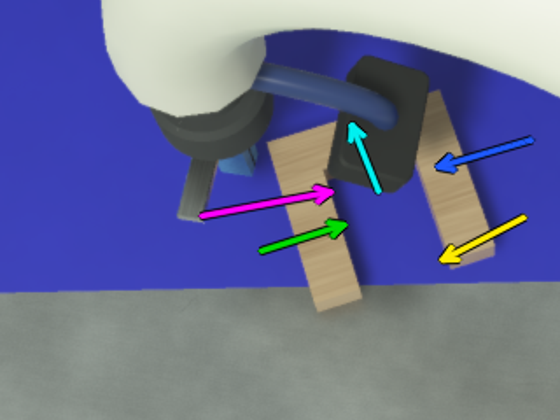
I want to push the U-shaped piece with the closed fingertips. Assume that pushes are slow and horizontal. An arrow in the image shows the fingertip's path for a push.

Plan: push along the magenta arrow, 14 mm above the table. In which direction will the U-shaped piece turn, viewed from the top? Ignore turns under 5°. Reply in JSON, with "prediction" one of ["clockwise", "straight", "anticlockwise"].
{"prediction": "straight"}

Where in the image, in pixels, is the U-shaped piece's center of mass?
[376, 186]
